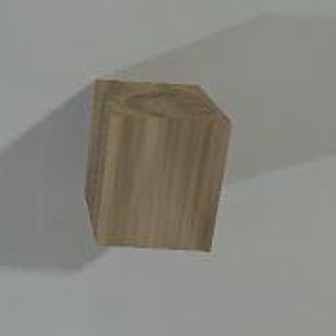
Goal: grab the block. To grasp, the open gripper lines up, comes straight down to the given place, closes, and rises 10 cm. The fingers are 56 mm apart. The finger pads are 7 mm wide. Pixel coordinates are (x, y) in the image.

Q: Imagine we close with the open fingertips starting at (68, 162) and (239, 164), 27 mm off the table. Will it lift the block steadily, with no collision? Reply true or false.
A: true
